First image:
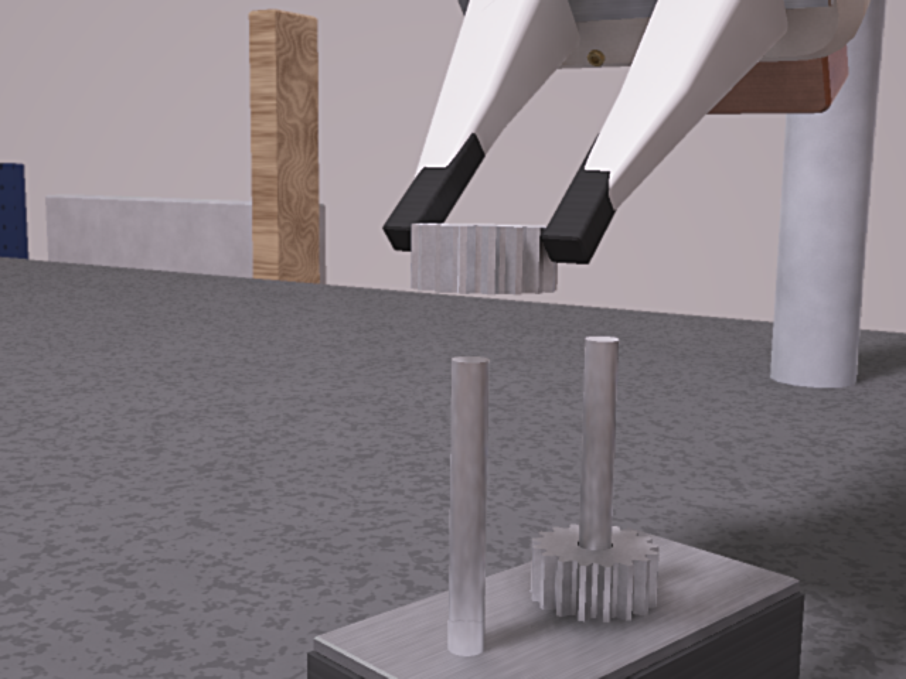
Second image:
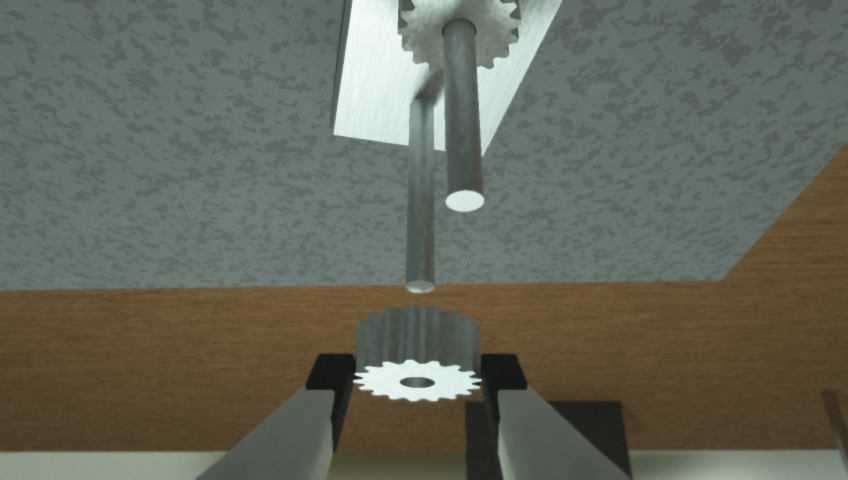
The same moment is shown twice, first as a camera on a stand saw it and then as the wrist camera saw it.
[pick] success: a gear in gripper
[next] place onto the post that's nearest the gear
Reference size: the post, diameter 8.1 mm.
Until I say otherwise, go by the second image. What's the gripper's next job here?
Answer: Tilt the gear's back end 2° to the far side, pivoting on its leading end. Move the gear 5.0 mm to the far side. Then push it straight on.
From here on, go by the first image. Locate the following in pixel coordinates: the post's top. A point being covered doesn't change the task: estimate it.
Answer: (470, 359)
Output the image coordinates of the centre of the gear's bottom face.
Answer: (483, 289)
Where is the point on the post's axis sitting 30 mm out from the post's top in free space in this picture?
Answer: (472, 218)
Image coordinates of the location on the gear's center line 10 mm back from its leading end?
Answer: (484, 242)
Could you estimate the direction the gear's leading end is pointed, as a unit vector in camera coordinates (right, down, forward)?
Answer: [-0.02, 0.99, 0.12]
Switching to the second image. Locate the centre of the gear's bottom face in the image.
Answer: (418, 330)
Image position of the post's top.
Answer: (420, 286)
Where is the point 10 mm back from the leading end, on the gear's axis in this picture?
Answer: (417, 368)
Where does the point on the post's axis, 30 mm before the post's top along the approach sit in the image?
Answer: (419, 395)
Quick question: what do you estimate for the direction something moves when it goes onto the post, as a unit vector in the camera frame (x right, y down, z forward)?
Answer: [0.00, -0.87, 0.49]
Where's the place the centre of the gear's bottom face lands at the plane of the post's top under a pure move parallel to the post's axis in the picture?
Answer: (419, 278)
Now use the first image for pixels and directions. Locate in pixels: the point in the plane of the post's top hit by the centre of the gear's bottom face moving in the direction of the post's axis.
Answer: (482, 356)
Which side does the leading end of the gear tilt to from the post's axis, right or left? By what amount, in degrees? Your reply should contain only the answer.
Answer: 0°
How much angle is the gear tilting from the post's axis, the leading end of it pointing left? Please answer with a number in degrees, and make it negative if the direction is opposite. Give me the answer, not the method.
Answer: 0
